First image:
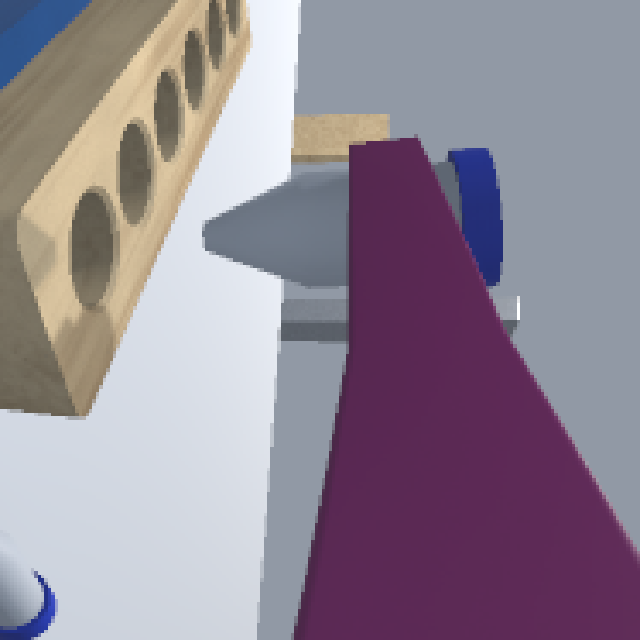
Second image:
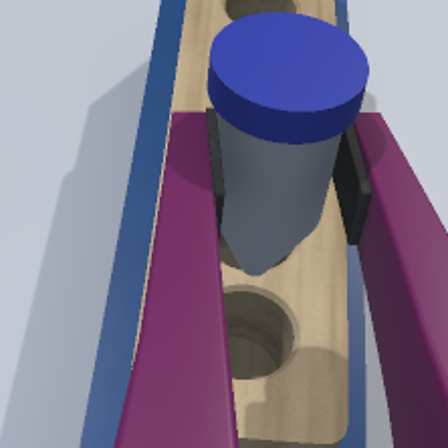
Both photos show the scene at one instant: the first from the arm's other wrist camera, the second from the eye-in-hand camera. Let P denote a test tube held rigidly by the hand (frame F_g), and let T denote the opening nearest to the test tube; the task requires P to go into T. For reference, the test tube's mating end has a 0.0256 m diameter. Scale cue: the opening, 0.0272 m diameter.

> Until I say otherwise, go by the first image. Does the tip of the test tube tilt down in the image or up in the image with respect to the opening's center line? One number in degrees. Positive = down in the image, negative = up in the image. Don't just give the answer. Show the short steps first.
Tip at (205, 236)
50 mm back along its center line: (428, 221)
If it were straight, that would be at (429, 235)
The difference has a component of 14.2 px up in the image
At about 4.59 px/mm, that's 14.2 / 4.59 = 3.1 mm
Its back end leans asin(3.1 / 50) = 4° that way, so its tip points down in the image
Answer: 4
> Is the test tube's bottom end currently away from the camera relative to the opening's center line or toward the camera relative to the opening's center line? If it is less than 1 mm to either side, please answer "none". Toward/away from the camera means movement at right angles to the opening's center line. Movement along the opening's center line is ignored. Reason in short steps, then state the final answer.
The first image: tip at (205, 236), opening at (96, 249)
The second image: tip at (254, 266), opening at (244, 332)
Let g be the gap along the axis, d the offset away from the first image's camera, and s the offset downward in the first image
s ≈ -3.4 mm
In the first image it looks 24.6 mm out along the axis: 0.92 g + 0.39 d = 24.6
In the second image it looks 16.2 mm out along the axis: 0.49 g + 0.78 d - 0.4 s = 16.2
Solving: g = 25.5 mm, d = 3.0 mm
Answer: away
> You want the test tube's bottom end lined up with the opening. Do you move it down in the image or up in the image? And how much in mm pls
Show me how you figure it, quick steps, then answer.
Tip at (205, 236), opening at (96, 249)
Gap along the axis ≈ 25.3 mm
Pushed straight in, it lands at (102, 235)
Its miss has a component of 14.4 px up in the image
Scale that way ≈ 4.3 px/mm
Offset = 14.4 / 4.3 = 3.3 mm
Answer: down, 3.3 mm
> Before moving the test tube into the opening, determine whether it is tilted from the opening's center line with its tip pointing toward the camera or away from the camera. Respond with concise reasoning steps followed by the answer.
If it were straight, the test tube would be seen about 75° from end-on
It's seen about 79° from end-on
Its back end leans 79 - 75 = 4° away from the camera, so its tip points toward the camera
Answer: toward
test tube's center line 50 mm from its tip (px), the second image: (281, 112)
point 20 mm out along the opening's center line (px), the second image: (253, 293)
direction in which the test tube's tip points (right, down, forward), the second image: [-0.01, 0.79, 0.62]
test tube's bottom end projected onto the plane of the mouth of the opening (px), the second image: (242, 316)
